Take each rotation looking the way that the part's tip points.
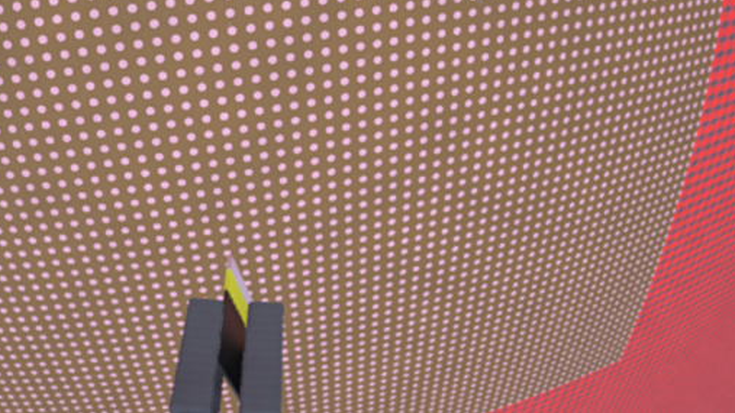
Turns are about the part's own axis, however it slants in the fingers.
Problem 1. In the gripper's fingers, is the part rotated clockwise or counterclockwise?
Counterclockwise
